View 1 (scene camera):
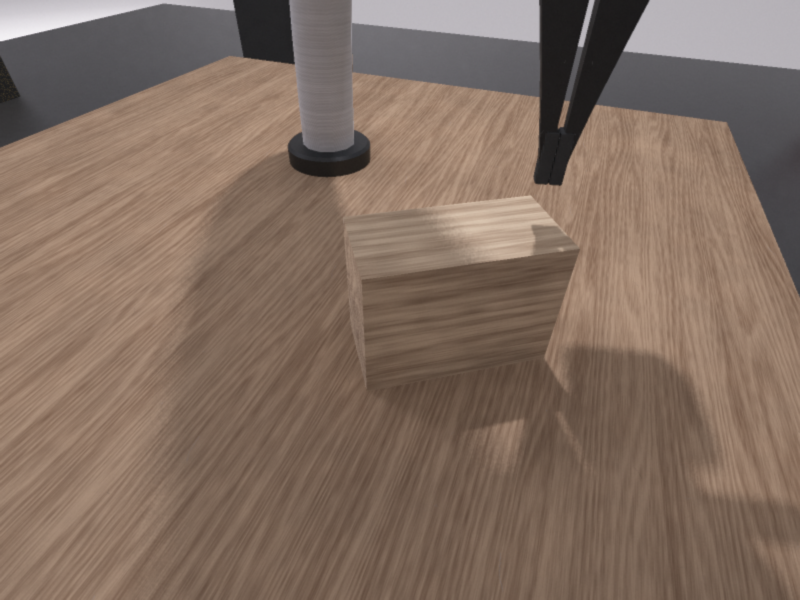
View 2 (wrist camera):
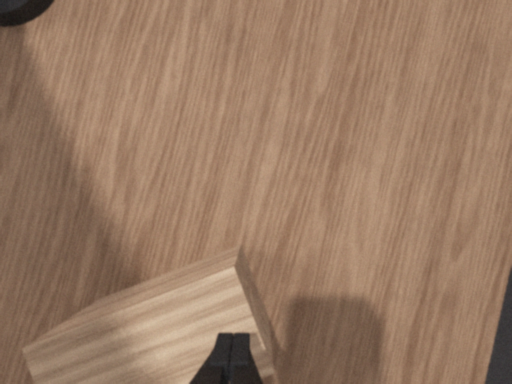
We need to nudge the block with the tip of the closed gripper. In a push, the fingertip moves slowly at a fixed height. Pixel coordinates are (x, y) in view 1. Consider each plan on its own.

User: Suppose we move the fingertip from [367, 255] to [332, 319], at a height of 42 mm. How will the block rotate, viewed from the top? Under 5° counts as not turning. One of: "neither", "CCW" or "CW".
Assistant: CCW

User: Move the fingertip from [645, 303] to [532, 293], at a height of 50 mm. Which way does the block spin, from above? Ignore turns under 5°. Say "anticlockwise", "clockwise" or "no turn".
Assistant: no turn

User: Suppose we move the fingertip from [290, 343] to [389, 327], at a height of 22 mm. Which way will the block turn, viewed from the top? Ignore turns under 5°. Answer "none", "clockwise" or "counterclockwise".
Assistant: none

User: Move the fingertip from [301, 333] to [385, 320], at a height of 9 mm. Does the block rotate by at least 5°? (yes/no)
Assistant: yes

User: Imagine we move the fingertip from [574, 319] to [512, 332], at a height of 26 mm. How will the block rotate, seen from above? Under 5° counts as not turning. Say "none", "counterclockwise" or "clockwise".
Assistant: clockwise

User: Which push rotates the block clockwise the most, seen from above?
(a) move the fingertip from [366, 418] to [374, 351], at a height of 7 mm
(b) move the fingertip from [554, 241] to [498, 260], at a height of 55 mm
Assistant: (a)
